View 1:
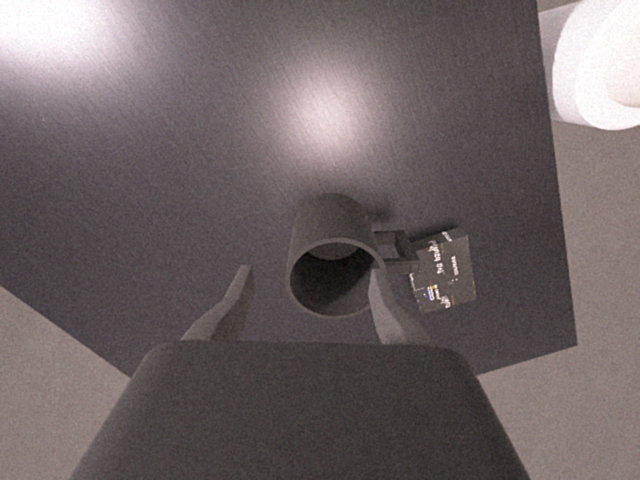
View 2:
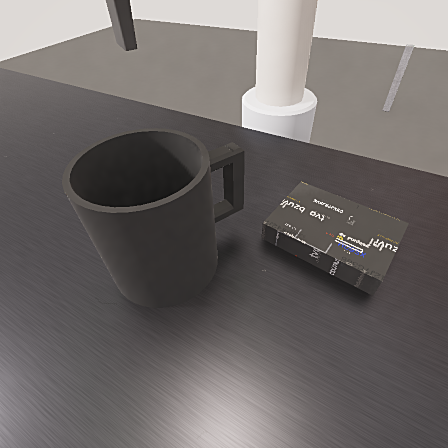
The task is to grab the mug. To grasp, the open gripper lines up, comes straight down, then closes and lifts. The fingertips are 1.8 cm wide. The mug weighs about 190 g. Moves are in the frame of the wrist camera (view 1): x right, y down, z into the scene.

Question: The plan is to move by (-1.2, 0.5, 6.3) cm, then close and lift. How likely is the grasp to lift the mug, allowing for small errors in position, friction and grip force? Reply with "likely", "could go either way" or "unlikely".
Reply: likely
